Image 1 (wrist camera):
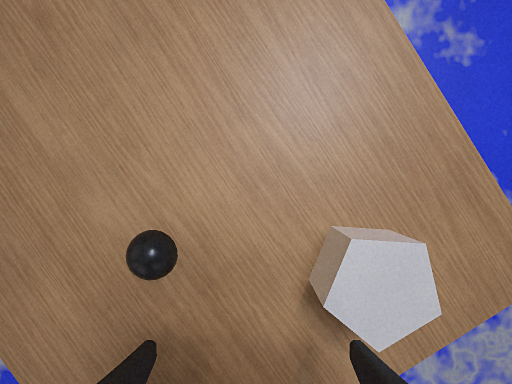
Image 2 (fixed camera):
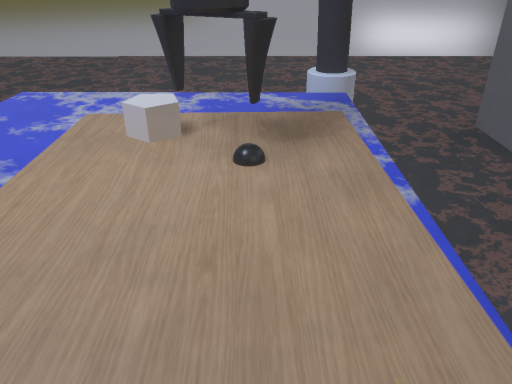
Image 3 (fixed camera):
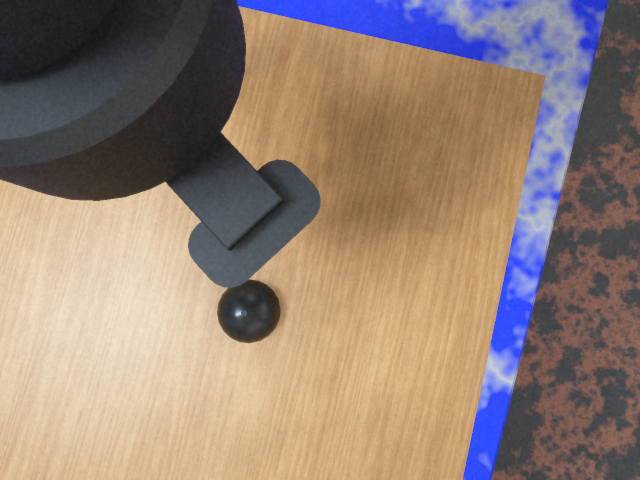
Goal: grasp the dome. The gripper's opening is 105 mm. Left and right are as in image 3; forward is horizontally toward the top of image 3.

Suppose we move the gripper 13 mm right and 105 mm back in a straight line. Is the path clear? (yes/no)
yes
